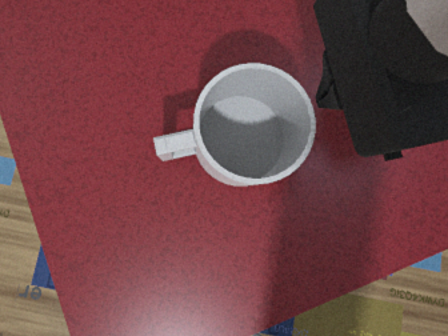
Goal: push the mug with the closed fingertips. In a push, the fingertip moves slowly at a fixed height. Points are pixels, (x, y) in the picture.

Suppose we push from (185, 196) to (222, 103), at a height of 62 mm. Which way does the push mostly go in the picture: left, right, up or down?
up

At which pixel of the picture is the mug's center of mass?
(237, 134)

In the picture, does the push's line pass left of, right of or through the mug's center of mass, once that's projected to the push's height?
Left of it

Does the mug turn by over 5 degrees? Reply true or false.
true
